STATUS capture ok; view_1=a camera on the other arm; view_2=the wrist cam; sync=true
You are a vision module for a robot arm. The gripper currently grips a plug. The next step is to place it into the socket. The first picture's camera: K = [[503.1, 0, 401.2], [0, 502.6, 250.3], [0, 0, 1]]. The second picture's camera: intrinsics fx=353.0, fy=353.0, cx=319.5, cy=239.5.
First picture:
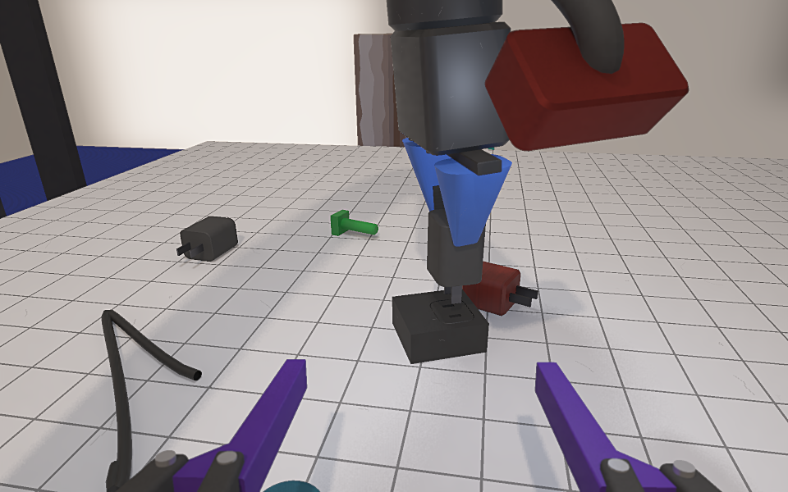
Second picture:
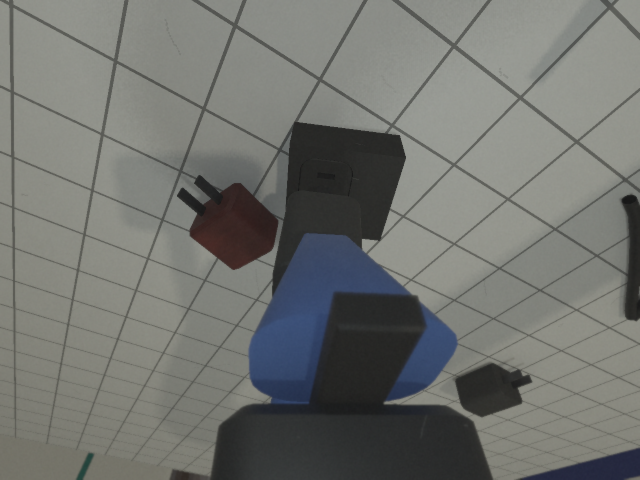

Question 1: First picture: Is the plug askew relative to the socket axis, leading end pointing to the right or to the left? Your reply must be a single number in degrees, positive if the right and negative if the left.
-1

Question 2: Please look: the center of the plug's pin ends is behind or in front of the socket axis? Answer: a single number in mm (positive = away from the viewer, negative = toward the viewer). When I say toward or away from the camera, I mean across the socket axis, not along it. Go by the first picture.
+0.4

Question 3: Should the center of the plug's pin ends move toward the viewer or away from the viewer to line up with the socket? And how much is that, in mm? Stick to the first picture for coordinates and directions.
0.4 mm toward

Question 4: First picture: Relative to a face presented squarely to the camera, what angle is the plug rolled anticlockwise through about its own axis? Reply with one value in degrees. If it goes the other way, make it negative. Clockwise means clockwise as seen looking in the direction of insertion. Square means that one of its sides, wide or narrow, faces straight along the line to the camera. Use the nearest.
+21
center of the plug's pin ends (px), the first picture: [452, 298]
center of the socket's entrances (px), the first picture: [451, 310]
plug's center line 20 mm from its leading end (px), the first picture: [453, 269]
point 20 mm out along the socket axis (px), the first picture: [452, 282]
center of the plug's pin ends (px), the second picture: [322, 200]
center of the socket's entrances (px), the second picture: [324, 188]
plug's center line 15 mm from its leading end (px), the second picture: [321, 222]
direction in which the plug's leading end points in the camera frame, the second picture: [0.05, -0.67, 0.74]
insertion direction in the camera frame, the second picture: [0.04, -0.67, 0.74]
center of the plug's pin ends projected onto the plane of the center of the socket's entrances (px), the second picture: [323, 188]
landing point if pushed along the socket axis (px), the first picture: [451, 310]

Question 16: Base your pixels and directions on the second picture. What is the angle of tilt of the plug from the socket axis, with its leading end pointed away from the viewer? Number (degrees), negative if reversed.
0
